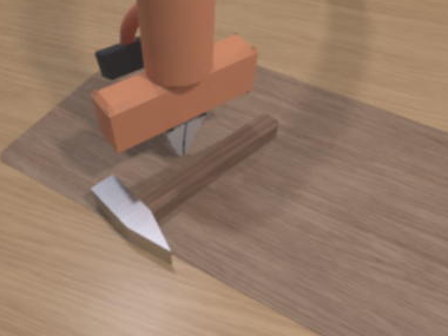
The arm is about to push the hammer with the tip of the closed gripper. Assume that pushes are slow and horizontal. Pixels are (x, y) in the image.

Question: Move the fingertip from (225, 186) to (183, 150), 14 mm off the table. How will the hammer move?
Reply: It slides, and turns counterclockwise by about 30° (seen from above).
